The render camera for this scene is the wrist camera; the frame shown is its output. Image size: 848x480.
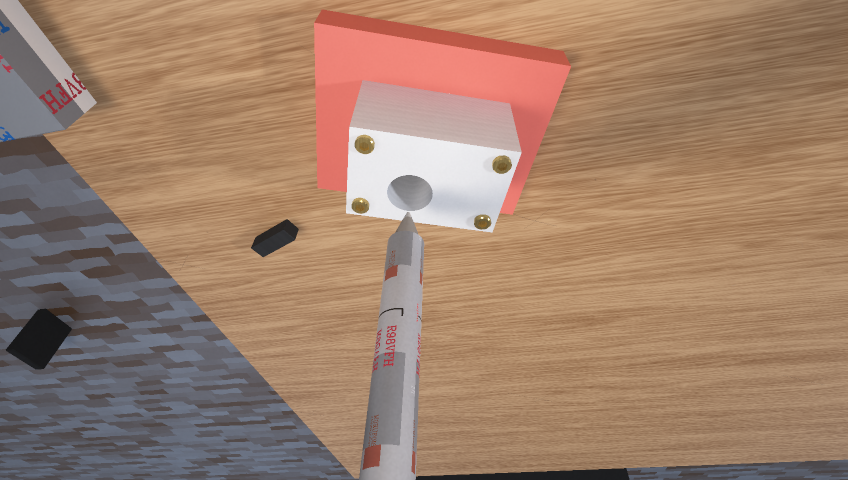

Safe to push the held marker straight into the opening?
Yes. It's lined up and straight, so slide it straight in.
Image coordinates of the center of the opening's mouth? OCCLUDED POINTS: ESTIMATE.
(409, 193)
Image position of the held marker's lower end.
(408, 213)
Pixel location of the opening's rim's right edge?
(432, 195)
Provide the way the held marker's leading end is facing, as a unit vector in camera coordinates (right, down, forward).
[0.03, -0.70, 0.71]
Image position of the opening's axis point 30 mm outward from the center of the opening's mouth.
(405, 251)
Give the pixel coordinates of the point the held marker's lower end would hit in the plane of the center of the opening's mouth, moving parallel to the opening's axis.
(409, 196)
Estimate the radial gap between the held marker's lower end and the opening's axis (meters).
0.001 m
